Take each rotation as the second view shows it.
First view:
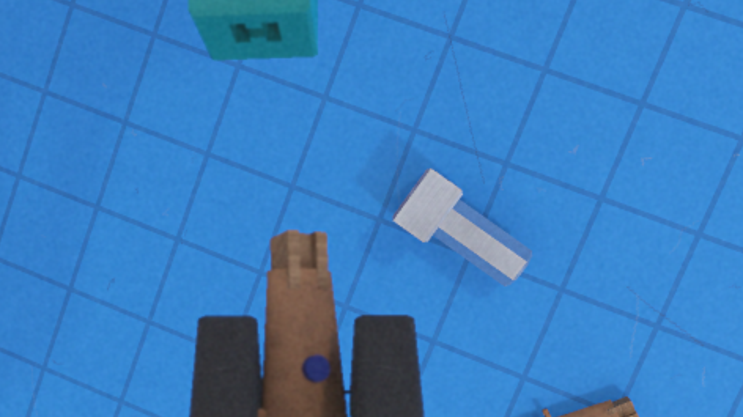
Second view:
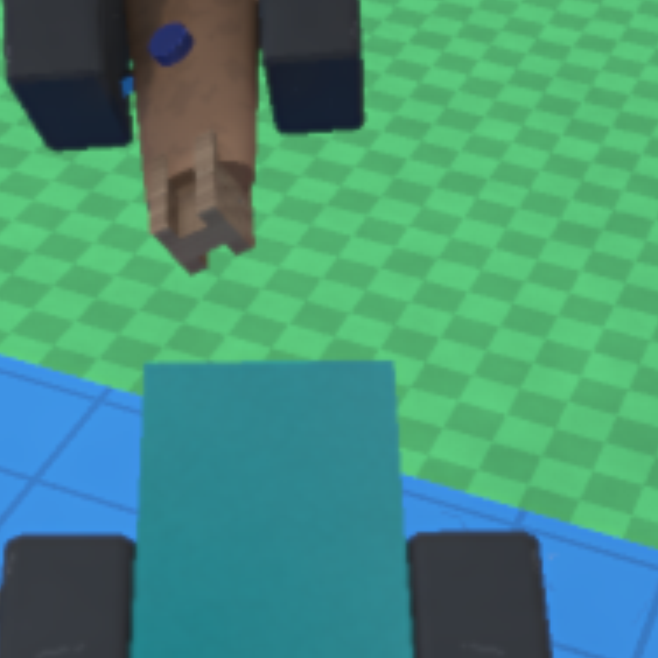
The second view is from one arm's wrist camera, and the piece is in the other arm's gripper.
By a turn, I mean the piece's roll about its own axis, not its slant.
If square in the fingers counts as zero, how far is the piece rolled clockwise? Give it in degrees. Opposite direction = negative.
-26

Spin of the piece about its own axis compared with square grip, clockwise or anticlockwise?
anticlockwise

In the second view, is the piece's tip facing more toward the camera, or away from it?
toward
